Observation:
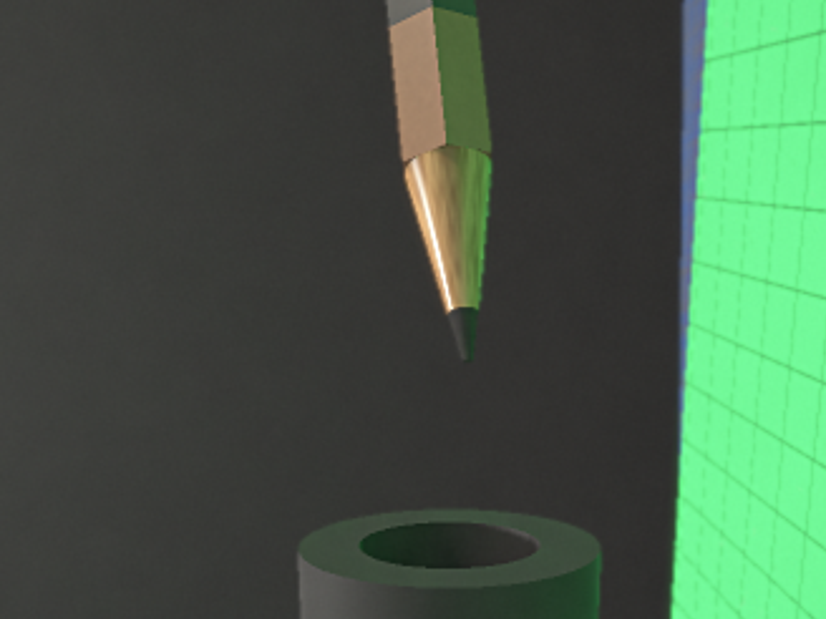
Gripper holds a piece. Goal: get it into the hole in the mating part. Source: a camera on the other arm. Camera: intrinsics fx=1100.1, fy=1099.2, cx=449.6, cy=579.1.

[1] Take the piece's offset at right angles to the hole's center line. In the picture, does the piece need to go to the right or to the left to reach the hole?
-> It needs to go to the left.
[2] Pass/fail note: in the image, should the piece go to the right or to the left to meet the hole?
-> To the left
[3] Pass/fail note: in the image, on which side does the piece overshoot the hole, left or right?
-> Right
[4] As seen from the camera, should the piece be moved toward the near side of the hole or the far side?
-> far
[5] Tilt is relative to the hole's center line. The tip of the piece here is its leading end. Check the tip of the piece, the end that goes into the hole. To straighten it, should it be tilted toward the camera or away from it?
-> Away from it
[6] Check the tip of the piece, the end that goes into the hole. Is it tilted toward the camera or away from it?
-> Toward the camera
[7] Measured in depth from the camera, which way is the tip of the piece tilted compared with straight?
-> Toward the camera
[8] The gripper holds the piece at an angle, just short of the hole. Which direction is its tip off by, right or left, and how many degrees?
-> Right, 6 degrees
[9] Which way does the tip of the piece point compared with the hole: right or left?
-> Right
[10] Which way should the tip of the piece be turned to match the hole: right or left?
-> Left
